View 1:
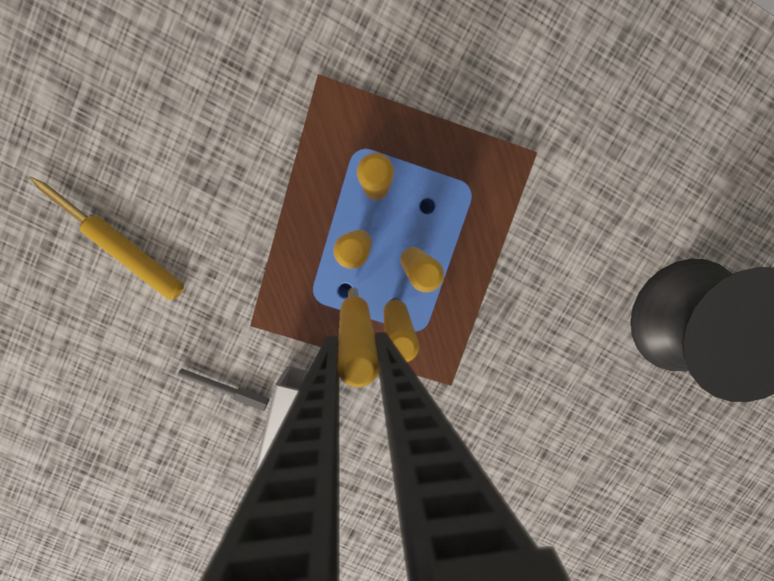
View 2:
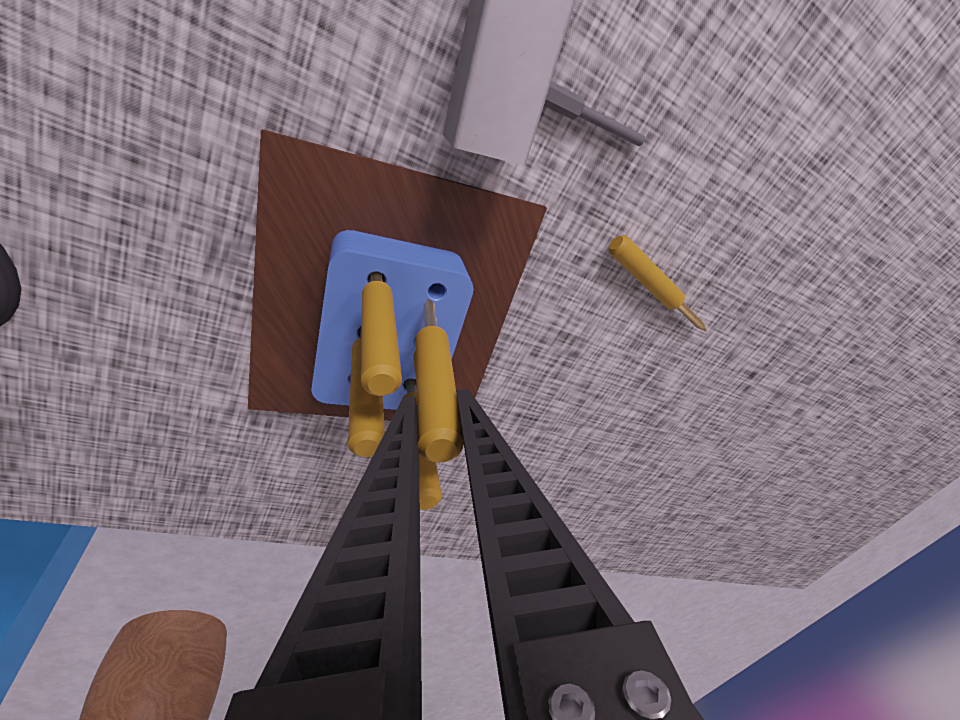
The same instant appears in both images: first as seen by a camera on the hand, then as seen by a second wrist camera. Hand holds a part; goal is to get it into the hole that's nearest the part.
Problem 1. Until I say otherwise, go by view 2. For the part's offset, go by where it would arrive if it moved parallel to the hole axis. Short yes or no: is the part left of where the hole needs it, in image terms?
Yes
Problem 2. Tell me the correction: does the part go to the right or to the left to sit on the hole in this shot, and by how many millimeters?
To the right, 4.4 millimeters
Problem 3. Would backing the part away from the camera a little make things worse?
Yes
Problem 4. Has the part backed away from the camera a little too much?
Yes
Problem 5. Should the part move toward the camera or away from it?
toward
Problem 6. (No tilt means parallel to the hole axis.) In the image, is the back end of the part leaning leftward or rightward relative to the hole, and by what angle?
Leftward, 3.6°
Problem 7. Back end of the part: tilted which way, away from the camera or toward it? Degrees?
Toward the camera, 5.1°
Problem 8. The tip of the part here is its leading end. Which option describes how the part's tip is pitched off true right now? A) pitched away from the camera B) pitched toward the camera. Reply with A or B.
A
